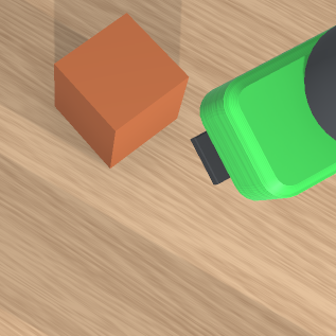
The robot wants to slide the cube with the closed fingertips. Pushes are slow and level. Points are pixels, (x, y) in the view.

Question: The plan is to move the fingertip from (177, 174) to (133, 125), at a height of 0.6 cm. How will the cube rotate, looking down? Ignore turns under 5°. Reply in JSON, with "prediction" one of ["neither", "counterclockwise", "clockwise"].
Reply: {"prediction": "neither"}
